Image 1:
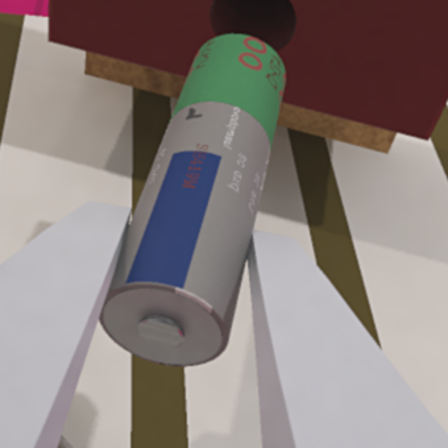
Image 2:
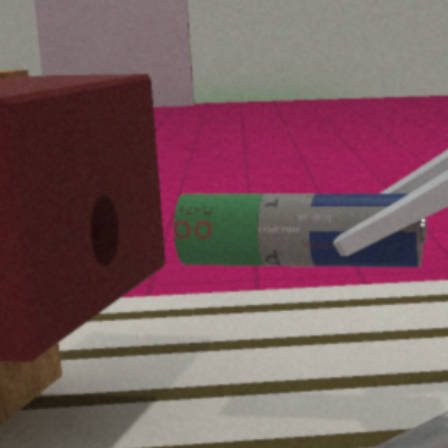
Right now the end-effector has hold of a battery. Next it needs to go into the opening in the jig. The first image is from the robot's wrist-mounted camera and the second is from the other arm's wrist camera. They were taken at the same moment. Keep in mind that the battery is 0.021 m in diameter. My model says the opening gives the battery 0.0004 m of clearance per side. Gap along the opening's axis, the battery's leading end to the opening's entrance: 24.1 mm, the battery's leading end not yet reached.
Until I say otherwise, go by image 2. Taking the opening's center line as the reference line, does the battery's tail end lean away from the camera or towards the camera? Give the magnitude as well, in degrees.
0°
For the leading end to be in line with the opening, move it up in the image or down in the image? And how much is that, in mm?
Down, 1 mm
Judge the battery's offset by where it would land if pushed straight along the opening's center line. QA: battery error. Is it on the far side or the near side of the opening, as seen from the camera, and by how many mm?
Far side, 1 mm
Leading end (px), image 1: [239, 73]
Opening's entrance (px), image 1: [252, 19]
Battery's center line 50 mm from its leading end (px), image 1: [190, 235]
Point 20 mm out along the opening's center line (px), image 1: [238, 64]
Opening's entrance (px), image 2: [105, 231]
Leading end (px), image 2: [184, 229]
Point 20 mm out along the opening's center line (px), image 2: [170, 231]
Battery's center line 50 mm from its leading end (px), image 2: [351, 230]
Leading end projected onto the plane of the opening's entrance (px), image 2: [106, 229]
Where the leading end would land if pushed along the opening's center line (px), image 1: [255, 19]
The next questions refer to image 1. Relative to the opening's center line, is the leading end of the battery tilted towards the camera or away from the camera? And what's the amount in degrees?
0°
